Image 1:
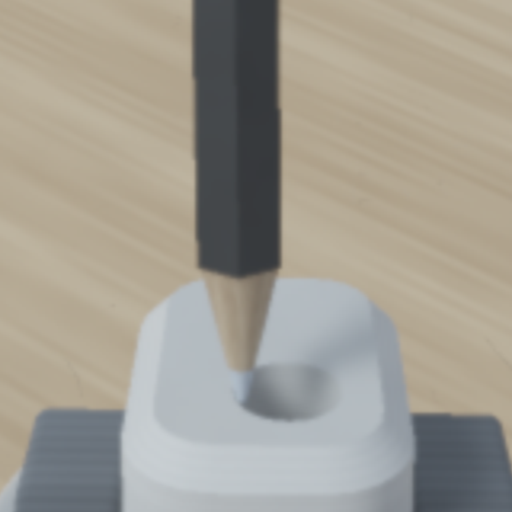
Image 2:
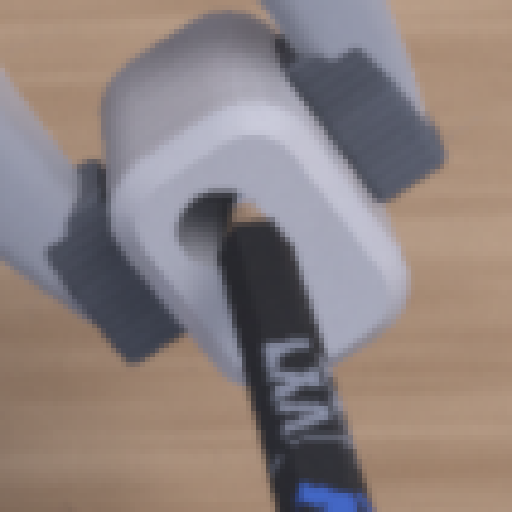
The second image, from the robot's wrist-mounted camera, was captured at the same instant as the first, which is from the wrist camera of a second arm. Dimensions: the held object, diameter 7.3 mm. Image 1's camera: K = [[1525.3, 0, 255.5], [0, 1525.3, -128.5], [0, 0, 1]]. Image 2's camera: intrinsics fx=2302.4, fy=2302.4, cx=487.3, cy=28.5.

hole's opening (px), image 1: (287, 391)
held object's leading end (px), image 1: (241, 399)
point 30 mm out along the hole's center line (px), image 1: (292, 17)
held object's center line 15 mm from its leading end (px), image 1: (239, 214)
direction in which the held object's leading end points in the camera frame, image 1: [0.01, 0.98, 0.19]
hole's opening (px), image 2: (220, 229)
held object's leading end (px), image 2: (241, 198)
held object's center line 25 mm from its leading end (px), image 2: (273, 318)
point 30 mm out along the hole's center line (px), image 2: (249, 381)
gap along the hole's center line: 0 mm
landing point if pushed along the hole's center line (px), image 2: (240, 197)
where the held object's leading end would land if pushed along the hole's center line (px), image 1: (241, 401)

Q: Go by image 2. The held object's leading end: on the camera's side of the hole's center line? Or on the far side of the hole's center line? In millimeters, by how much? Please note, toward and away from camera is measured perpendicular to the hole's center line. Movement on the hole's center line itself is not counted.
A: 3 mm to the camera's side

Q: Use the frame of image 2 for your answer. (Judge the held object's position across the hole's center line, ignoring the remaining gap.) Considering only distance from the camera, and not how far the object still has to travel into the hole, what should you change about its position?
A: Move it farther from the camera

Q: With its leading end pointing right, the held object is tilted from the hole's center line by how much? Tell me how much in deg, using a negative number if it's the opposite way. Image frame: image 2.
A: -1
